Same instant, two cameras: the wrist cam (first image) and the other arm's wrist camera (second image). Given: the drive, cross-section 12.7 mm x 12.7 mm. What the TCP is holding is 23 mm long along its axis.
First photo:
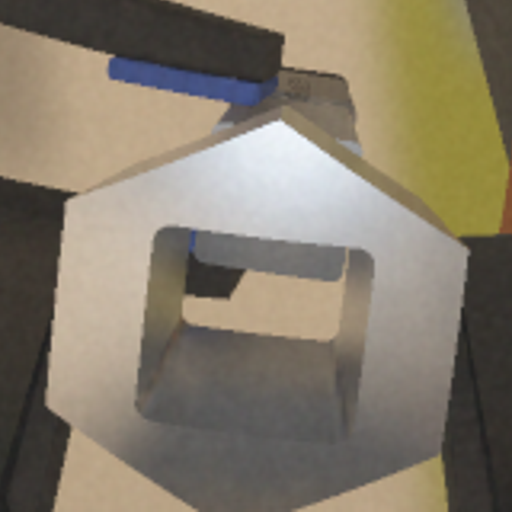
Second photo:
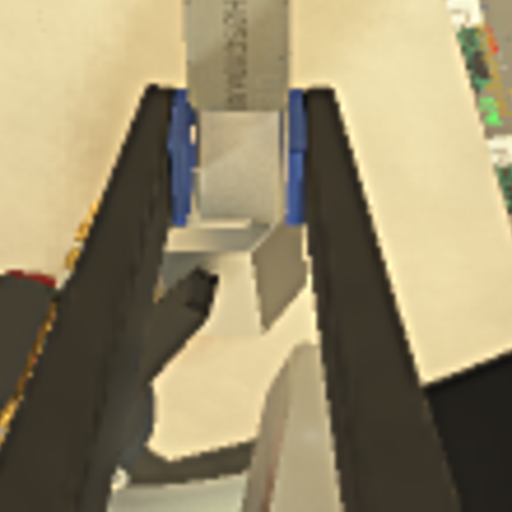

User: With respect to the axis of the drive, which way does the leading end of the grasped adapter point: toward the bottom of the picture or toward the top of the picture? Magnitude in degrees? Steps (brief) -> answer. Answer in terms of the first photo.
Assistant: Leading end at [267, 262]
20 mm back along its center line: [255, 326]
If it were straight, that would be at [251, 348]
The difference has a component of 21.2 px toward the top of the picture
At about 14.07 px/mm, that's 21.2 / 14.07 = 1.5 mm
Its back end leans asin(1.5 / 20) = 4° that way, so its leading end points toward the bottom of the picture
So: down, 4°
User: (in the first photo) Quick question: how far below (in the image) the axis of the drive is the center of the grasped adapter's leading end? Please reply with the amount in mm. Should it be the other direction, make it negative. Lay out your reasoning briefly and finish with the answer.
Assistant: Leading end at [267, 262], drive at [277, 204]
Gap along the axis ≈ 1.1 mm
Pushed straight on, it lands at [267, 258]
Its miss has a component of 54.5 px toward the bottom of the picture
Scale that way ≈ 11.04 px/mm
Offset = 54.5 / 11.04 = 4.9 mm
So: 4.9
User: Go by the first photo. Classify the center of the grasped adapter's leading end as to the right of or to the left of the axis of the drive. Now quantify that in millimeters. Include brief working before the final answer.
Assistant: Leading end at [267, 262], drive at [277, 204]
Gap along the axis ≈ 1.1 mm
Pushed straight on, it lands at [267, 258]
Its miss has a component of 9.8 px to the left
Scale that way ≈ 11.96 px/mm
Offset = 9.8 / 11.96 = 0.8 mm
So: left, 0.8 mm
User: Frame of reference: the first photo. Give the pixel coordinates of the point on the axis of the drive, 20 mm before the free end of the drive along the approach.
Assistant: [265, 272]
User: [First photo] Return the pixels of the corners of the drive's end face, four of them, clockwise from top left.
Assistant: [213, 120], [364, 143], [341, 283], [192, 260]
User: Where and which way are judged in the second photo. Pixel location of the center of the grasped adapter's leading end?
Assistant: [210, 198]
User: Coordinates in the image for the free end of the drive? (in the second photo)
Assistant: [242, 194]
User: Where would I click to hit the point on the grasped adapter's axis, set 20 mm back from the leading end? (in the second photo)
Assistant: [223, 274]
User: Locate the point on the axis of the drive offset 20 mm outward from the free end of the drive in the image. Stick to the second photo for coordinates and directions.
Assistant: [244, 270]
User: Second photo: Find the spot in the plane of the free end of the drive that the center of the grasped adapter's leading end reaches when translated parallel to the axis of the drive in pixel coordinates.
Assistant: [209, 193]
